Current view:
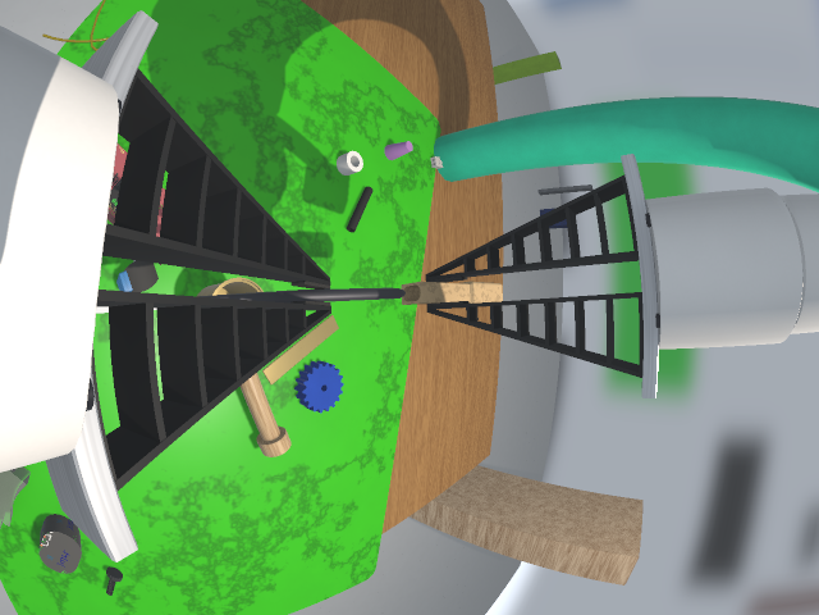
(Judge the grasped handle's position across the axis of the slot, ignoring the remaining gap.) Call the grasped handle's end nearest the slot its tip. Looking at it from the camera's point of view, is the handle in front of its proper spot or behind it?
front
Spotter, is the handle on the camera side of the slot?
Yes
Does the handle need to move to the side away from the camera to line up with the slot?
Yes
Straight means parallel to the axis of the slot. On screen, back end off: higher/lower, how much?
Lower, 2°
